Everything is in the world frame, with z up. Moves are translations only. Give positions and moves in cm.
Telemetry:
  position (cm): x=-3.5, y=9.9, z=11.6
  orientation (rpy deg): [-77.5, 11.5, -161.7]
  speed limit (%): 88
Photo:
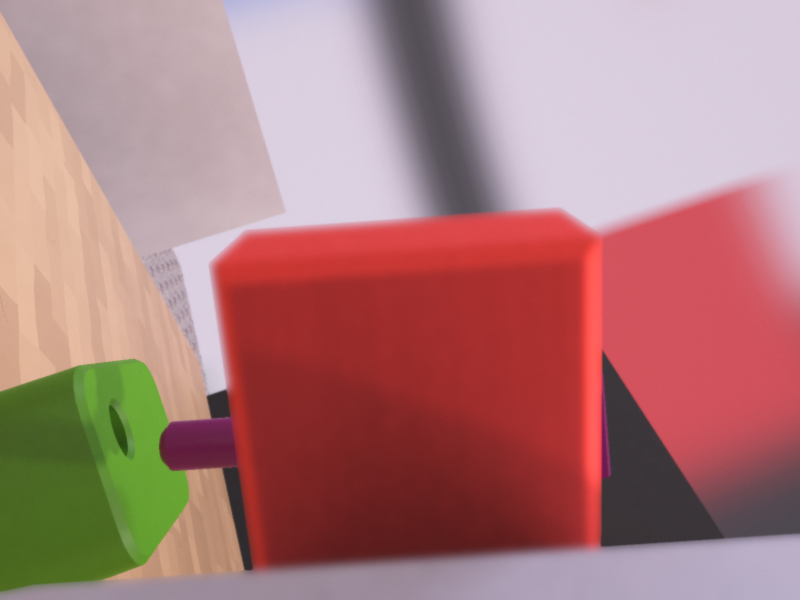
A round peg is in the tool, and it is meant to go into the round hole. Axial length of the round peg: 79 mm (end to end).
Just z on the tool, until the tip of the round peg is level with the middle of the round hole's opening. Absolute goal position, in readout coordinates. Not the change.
x=-3.5, y=9.9, z=10.7
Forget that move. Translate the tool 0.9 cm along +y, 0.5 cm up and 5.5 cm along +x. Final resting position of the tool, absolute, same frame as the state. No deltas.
x=2.0, y=10.8, z=12.1
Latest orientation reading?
[-77.5, 11.5, -161.7]
